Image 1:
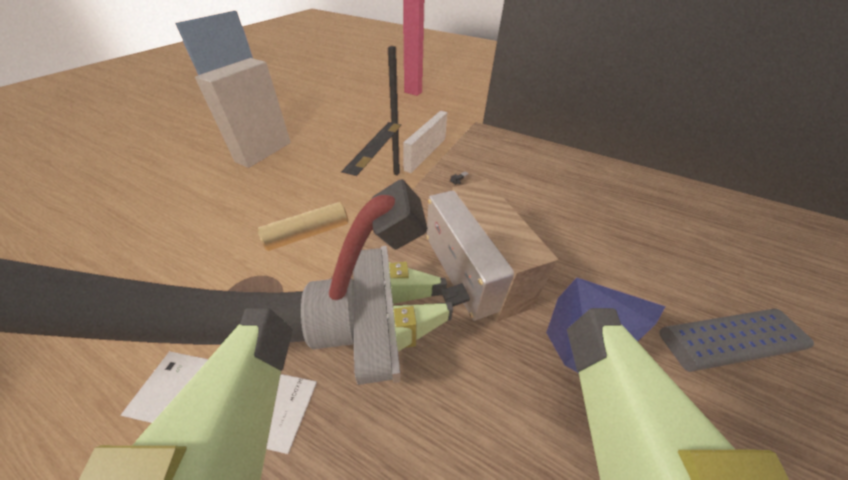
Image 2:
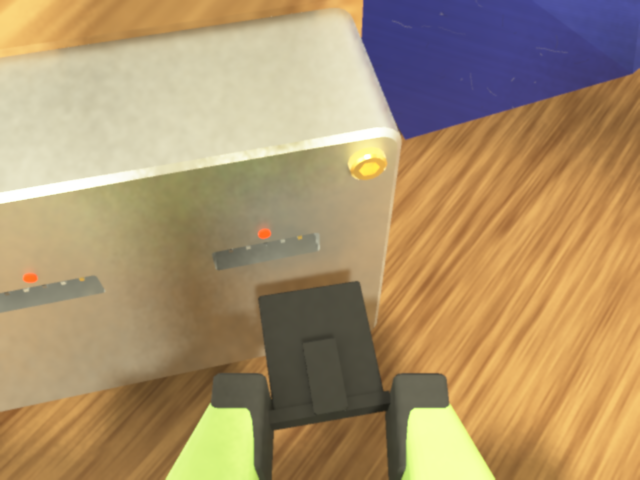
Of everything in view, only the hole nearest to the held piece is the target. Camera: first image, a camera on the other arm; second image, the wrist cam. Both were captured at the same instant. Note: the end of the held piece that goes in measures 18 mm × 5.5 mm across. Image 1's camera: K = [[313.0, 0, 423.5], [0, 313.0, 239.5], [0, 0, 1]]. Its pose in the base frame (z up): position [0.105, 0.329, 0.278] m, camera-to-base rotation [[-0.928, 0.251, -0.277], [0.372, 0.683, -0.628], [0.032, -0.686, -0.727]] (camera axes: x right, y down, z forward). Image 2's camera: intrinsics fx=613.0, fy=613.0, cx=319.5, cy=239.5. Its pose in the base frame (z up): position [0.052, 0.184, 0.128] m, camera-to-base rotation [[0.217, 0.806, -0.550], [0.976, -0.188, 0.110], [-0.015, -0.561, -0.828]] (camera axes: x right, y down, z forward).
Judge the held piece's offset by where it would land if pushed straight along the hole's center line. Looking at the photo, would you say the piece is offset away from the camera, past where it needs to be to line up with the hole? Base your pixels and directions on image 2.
Yes
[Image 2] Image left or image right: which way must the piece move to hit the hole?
Image left
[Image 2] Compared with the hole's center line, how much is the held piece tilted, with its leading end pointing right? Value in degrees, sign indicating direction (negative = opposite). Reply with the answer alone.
3
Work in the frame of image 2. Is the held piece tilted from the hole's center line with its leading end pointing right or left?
right
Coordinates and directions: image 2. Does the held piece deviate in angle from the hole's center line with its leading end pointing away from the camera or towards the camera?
towards
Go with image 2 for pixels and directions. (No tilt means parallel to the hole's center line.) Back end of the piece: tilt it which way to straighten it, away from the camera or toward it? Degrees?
Toward the camera, 7°
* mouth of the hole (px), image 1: [469, 280]
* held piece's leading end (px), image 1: [466, 291]
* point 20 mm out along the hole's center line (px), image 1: [449, 286]
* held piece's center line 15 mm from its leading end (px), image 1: [451, 296]
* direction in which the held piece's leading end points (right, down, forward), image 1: [0.94, -0.30, 0.16]
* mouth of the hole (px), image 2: [267, 251]
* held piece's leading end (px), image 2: [309, 293]
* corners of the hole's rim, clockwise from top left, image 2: [211, 252], [319, 232], [319, 250], [216, 270]
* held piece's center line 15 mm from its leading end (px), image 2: [323, 376]
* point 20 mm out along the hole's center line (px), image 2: [289, 359]
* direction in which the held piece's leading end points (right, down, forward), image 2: [-0.17, -0.87, 0.45]
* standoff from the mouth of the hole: 5.0 mm
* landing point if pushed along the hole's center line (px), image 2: [303, 270]
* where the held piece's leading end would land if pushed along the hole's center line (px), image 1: [471, 290]
